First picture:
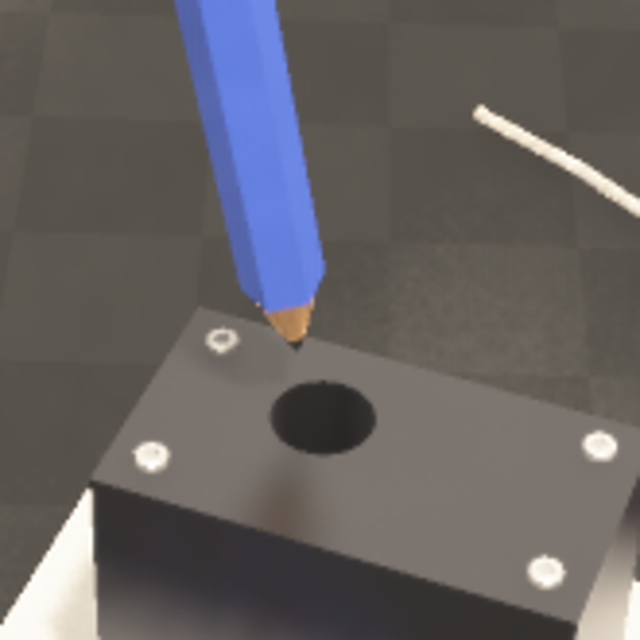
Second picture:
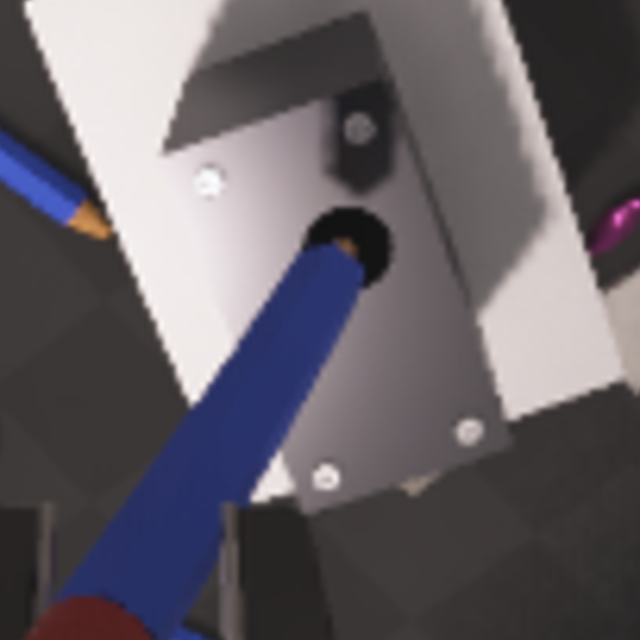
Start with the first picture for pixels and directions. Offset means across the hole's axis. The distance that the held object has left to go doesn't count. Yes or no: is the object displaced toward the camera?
No
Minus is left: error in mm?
-3.3 mm
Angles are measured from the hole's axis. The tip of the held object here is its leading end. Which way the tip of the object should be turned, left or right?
It should be turned to the left.
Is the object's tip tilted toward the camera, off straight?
No.
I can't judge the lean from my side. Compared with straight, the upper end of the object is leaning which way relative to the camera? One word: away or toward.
toward
